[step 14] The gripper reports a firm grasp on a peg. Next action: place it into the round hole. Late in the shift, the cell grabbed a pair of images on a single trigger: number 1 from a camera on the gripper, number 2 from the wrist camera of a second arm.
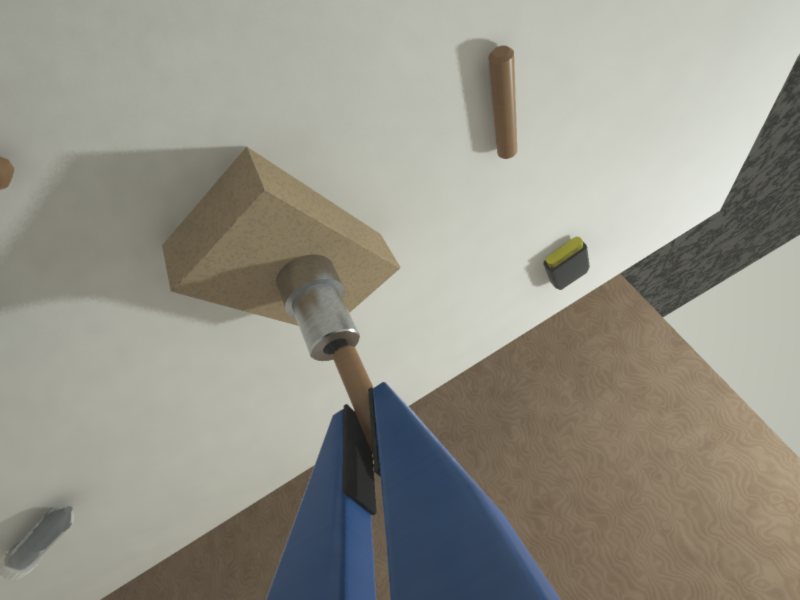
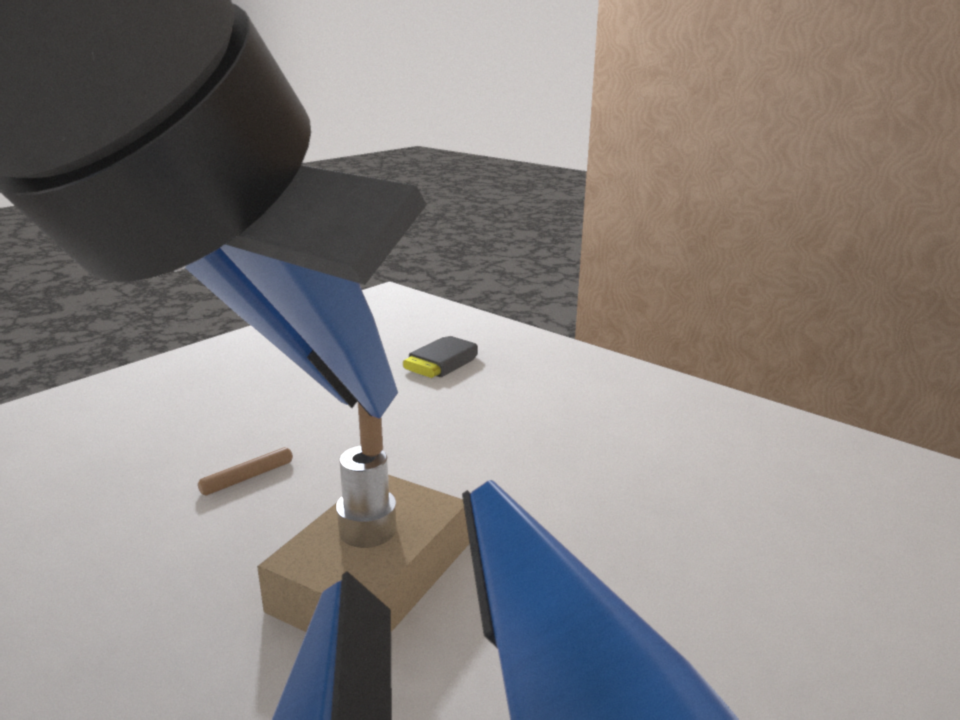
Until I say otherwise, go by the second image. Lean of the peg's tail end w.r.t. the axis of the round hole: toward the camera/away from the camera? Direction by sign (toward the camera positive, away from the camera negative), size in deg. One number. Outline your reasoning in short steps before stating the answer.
If it were straight, the peg would be seen about 59° from end-on
It's seen about 59° from end-on
Its tail end leans 59 - 59 = 0°
=> 0
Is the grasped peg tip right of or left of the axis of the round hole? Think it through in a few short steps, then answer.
Tip at [372, 452], round hole at [363, 457]
Gap along the axis ≈ 0.2 mm
Pushed straight in, it lands at [372, 452]
Its miss has a component of 9.2 px right
Scale that way ≈ 3.09 px/mm
Offset = 9.2 / 3.09 = 3.0 mm
=> right
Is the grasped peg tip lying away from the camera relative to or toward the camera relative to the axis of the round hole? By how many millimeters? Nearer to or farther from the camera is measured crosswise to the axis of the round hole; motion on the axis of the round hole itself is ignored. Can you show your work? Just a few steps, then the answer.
The second image: tip at [372, 452], round hole at [363, 457]
The first image: tip at [343, 350], round hole at [335, 346]
Let g be the gap along the axis, d the offset away from the second image's camera, and s the offset to the right in the second image
s ≈ 3.0 mm
In the second image it looks 1.5 mm out along the axis: 0.85 g + 0.52 d = 1.5
In the first image it looks 1.5 mm across the axis (right is positive): 0.94 d - 0.33 s = 1.5
Solving: g = 0.1 mm, d = 2.6 mm
=> 2.6 mm away
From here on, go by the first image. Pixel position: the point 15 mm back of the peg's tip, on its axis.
[361, 393]
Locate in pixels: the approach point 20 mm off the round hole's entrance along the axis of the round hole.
[361, 406]
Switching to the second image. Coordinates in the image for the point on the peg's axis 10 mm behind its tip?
[370, 425]
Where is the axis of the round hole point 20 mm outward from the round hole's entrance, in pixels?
[360, 403]
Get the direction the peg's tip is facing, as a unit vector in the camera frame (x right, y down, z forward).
[-0.01, 0.91, 0.41]
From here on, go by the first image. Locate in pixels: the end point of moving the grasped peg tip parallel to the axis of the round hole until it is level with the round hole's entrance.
[342, 349]
